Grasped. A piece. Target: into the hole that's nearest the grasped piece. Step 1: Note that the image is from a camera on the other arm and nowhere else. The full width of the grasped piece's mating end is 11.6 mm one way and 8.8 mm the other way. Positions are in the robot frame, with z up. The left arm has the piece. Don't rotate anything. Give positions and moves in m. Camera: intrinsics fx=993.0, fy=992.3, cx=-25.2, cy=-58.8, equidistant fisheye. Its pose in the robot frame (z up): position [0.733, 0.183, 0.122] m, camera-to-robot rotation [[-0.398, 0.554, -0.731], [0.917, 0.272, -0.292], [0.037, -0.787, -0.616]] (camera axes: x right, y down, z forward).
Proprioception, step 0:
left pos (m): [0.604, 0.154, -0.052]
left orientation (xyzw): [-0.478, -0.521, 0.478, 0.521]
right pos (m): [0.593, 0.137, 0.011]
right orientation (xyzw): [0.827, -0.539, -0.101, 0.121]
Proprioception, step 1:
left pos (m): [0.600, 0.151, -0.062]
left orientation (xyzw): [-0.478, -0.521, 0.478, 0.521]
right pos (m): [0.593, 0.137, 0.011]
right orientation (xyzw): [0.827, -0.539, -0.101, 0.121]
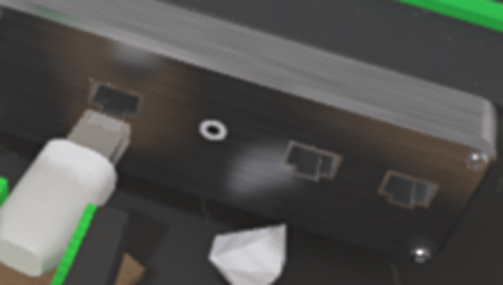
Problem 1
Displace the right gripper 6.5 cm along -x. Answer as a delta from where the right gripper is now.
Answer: [-0.065, 0.000, 0.000]
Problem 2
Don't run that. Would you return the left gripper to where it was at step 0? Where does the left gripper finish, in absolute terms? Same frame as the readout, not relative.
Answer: [0.604, 0.154, -0.052]
